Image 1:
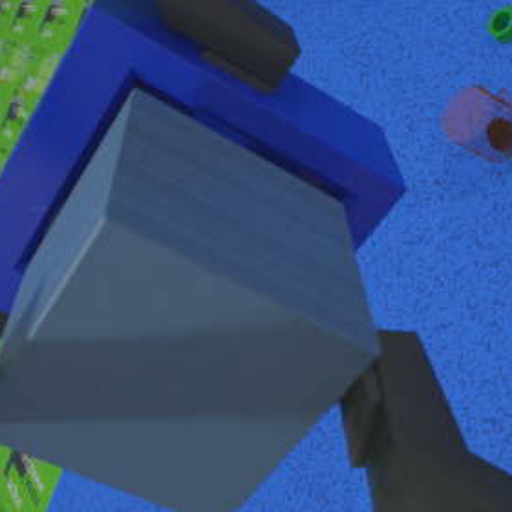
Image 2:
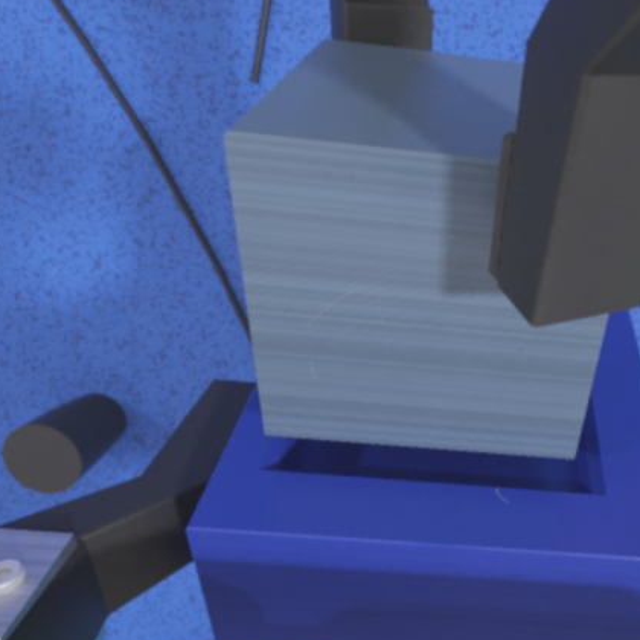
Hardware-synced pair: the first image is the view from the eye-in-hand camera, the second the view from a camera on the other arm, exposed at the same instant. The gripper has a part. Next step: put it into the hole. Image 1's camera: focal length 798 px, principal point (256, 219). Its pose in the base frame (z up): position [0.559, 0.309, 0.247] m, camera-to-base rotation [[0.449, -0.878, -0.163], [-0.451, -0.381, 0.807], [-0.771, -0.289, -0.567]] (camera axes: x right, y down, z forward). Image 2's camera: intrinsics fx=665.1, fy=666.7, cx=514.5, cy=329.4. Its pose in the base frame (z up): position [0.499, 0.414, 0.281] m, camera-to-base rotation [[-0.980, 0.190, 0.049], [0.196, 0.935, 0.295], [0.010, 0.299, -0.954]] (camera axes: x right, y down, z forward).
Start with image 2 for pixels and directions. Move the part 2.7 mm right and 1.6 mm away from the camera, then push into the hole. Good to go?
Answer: Yes. It's already straight, so go ahead.
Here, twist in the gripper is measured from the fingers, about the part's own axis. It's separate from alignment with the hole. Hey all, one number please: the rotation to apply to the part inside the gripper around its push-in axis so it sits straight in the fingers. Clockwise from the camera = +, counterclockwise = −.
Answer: -26.3°
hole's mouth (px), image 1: (183, 233)
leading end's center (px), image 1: (182, 234)
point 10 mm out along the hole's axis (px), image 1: (182, 259)
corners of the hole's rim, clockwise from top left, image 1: (135, 79), (348, 199), (222, 358), (24, 266)
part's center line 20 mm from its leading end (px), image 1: (178, 290)
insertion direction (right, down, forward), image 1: [-0.04, -0.52, 0.86]
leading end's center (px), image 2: (436, 355)
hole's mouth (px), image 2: (448, 373)
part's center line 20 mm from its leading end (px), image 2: (441, 264)
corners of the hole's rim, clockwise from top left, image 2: (341, 289), (570, 311), (593, 485), (274, 461)
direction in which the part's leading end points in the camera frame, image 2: [-0.11, 0.81, 0.57]
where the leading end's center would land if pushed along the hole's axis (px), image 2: (434, 377)
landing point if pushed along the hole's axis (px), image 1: (183, 221)
